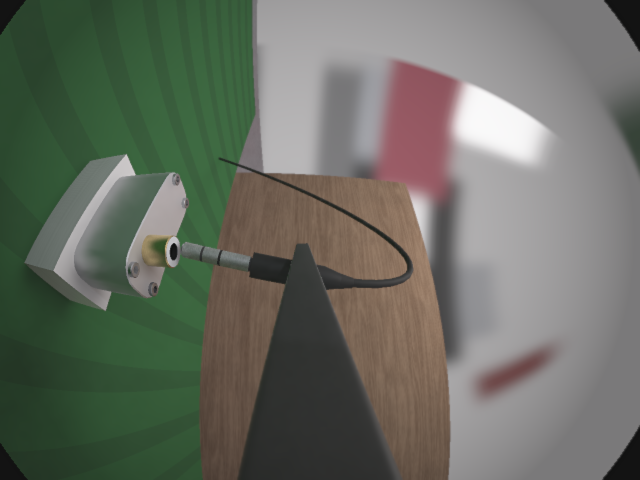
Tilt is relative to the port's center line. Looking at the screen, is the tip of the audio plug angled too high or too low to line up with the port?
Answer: Too high
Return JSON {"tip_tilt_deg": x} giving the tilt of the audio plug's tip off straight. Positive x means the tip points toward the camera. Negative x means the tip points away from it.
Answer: {"tip_tilt_deg": 5}
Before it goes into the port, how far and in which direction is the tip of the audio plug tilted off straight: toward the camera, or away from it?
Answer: 5° toward the camera
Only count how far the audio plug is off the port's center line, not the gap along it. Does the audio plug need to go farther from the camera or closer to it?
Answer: Closer to the camera, by 4.0 mm.
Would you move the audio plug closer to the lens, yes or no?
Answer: Yes
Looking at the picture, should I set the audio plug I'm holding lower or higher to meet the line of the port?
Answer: lower
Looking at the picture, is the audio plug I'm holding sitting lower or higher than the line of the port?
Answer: higher
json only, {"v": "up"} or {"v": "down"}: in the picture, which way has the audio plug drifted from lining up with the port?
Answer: {"v": "up"}
